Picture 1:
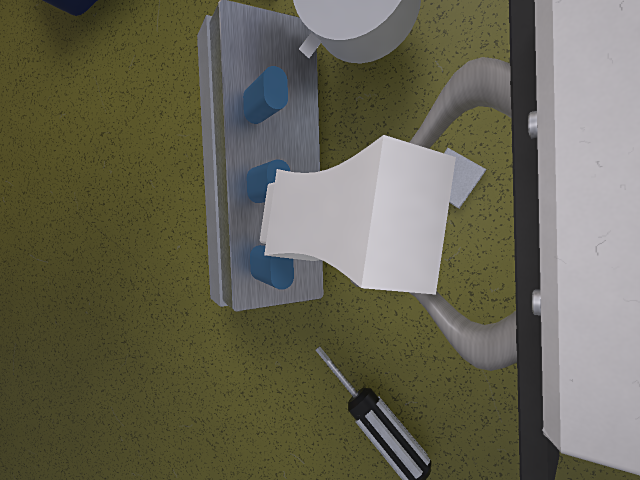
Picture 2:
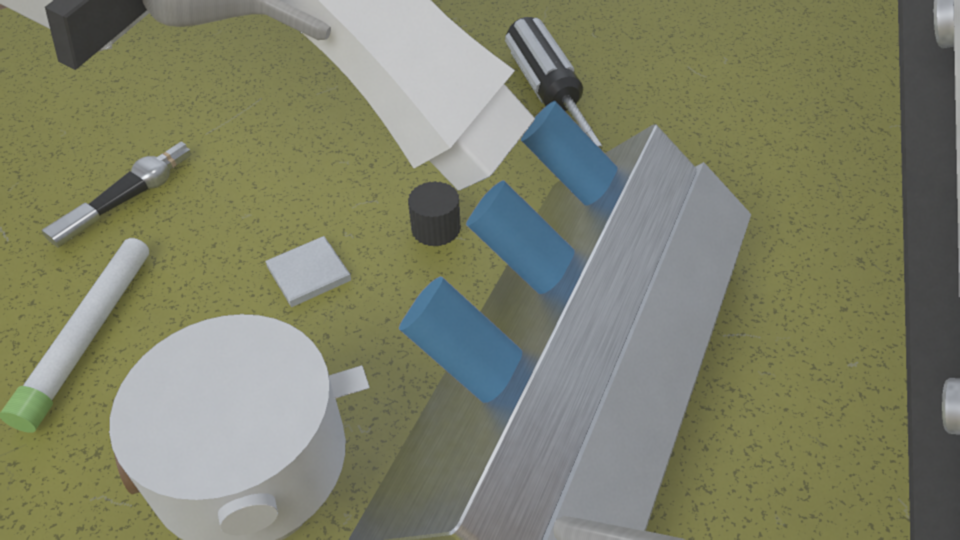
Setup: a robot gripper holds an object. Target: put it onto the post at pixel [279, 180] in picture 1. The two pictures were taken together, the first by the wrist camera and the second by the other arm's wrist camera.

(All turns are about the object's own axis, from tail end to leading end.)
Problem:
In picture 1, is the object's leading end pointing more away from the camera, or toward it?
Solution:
Away
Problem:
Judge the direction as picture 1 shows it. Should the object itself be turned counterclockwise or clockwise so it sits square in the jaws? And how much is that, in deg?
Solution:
Counterclockwise, 11°
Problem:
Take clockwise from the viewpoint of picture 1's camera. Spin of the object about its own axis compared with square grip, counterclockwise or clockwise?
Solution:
Clockwise
